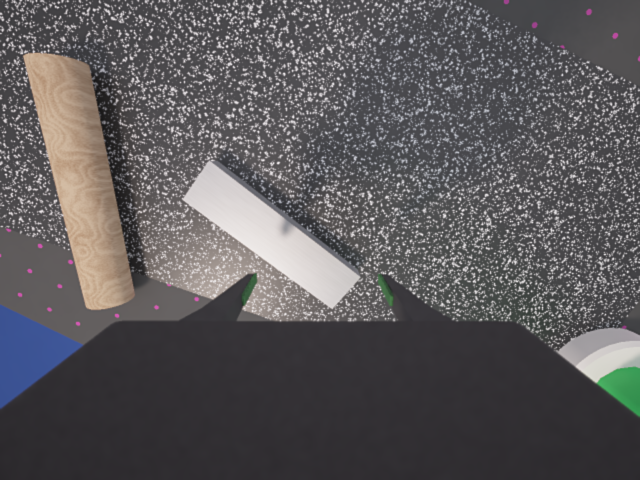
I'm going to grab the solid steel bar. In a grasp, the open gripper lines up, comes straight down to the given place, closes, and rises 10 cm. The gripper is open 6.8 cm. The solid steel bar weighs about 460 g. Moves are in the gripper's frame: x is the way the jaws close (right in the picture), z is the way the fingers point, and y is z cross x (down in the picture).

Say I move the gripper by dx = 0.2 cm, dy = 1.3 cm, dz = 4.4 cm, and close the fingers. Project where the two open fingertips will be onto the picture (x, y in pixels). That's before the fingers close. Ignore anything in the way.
[273, 271] and [366, 271]

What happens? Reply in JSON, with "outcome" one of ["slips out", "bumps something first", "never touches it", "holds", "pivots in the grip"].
{"outcome": "pivots in the grip"}

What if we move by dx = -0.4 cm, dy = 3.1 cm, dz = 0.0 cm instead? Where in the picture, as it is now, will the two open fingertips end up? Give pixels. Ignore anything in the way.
[252, 327] and [367, 327]

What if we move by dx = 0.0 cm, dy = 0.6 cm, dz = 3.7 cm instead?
[268, 265] and [366, 266]
